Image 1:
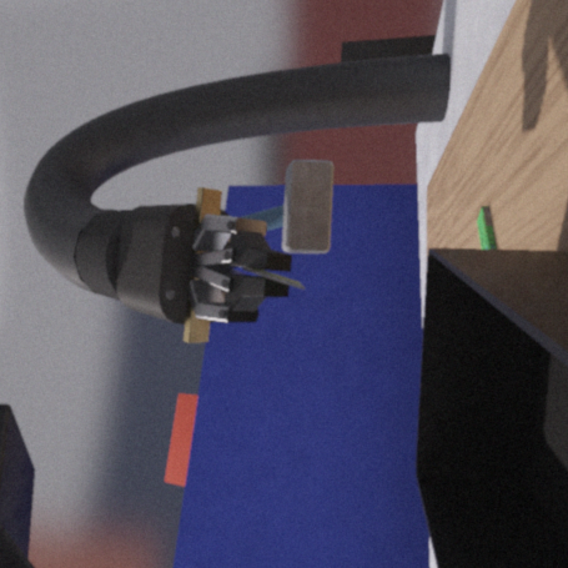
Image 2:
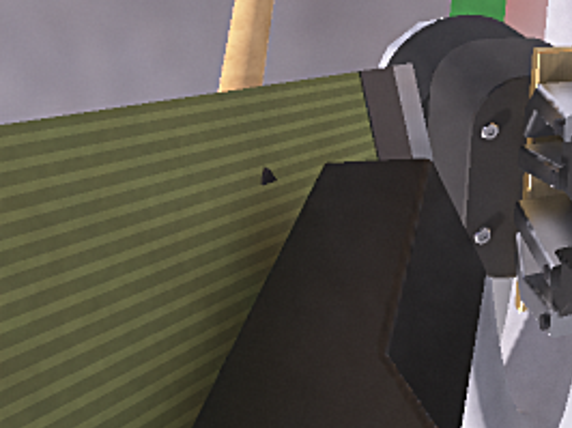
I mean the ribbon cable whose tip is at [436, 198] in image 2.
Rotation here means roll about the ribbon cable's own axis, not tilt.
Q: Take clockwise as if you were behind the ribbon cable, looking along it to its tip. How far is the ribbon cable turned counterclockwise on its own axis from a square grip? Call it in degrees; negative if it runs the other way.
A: 13

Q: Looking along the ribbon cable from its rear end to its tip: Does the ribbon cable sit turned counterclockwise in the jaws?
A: yes
